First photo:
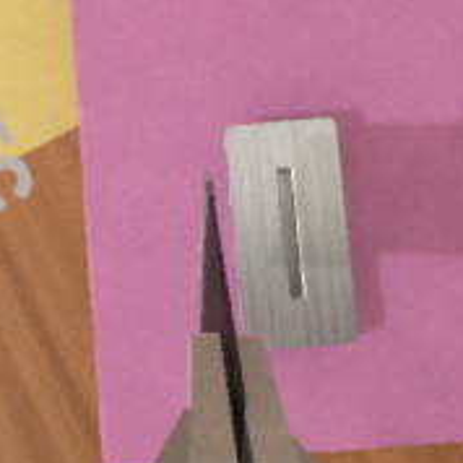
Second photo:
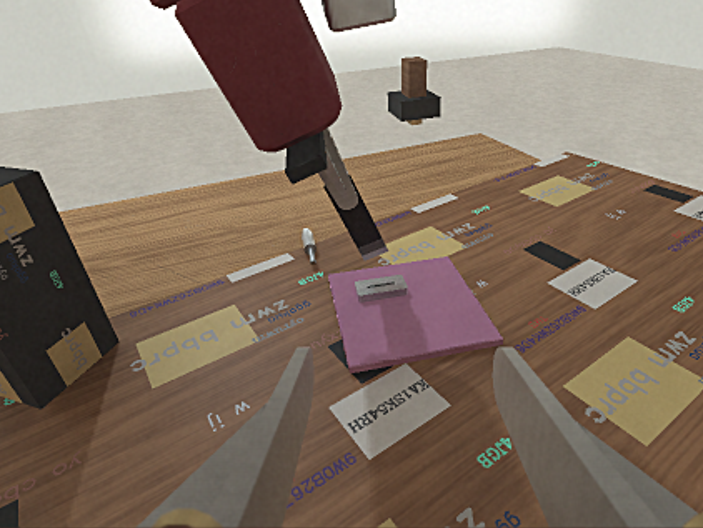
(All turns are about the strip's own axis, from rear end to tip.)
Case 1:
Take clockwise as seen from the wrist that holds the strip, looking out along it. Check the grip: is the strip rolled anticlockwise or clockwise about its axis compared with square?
clockwise

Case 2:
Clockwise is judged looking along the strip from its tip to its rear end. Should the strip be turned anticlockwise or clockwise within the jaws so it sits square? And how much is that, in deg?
2 deg clockwise
